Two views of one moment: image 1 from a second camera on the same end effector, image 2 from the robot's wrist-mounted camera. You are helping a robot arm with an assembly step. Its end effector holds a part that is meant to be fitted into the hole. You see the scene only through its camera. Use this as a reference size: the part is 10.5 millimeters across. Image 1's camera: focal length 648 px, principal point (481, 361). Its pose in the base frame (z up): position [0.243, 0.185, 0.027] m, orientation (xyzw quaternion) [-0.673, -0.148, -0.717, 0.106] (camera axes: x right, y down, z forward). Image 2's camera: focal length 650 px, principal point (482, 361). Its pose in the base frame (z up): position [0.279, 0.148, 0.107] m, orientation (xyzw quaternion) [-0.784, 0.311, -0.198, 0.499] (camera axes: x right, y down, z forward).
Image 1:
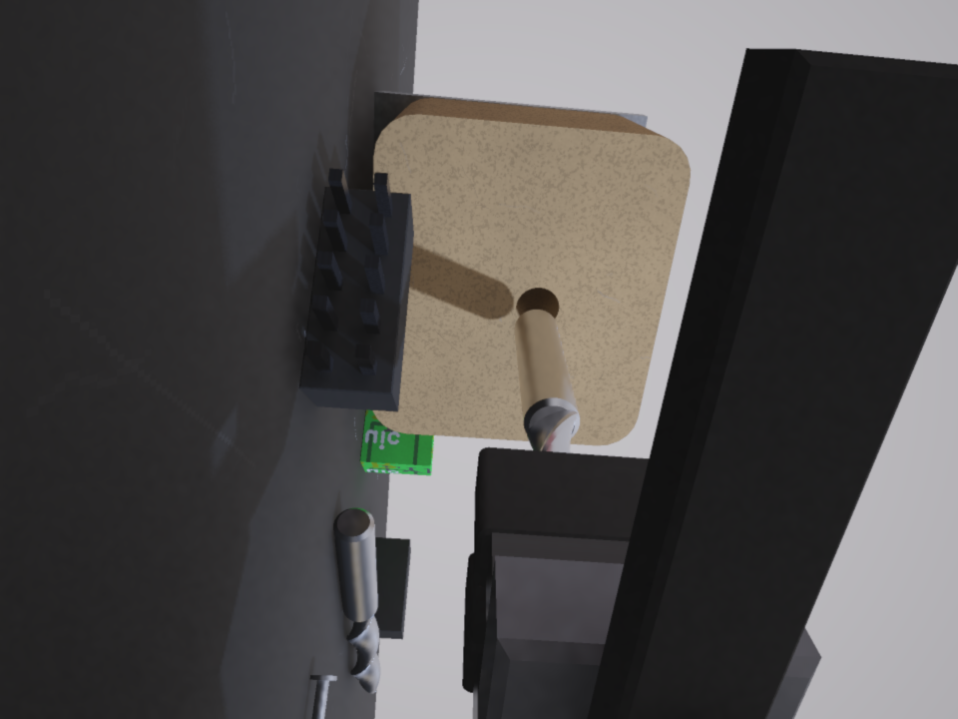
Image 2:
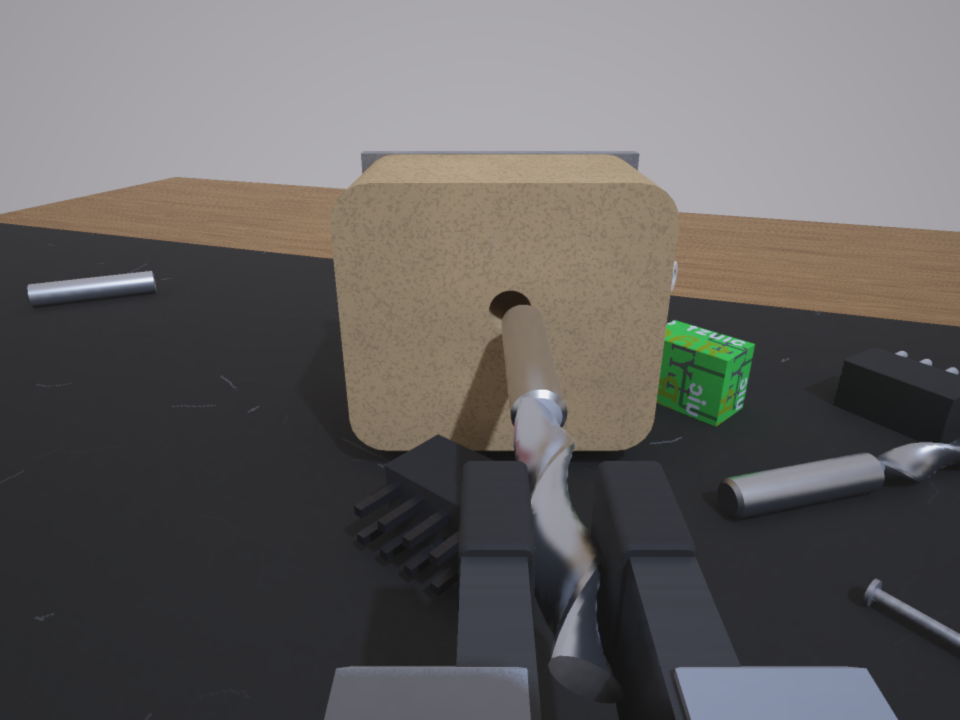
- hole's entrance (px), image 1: (537, 308)
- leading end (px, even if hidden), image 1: (535, 327)
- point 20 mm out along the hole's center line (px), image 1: (545, 340)
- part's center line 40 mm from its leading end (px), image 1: (549, 412)
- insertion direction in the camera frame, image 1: [-0.01, -0.44, 0.90]
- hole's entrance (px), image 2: (510, 311)
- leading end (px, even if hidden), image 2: (522, 323)
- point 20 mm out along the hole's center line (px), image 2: (513, 342)
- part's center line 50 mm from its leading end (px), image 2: (542, 433)
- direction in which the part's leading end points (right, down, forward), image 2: [-0.01, -0.44, 0.90]
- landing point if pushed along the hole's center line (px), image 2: (521, 313)
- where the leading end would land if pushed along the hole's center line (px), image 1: (533, 317)
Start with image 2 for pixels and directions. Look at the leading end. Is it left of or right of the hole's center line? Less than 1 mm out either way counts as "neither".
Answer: right
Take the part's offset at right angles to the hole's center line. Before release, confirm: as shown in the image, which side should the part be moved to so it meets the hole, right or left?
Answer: Left
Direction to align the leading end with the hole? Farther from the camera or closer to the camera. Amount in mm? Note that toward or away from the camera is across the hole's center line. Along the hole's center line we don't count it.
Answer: closer, 1.2 mm
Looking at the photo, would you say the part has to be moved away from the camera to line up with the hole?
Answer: No
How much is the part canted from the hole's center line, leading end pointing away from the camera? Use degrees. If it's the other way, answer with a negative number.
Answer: -1
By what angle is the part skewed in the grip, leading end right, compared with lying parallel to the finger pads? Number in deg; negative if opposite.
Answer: -1
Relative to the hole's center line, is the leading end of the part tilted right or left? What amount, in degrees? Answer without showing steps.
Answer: left, 1 deg
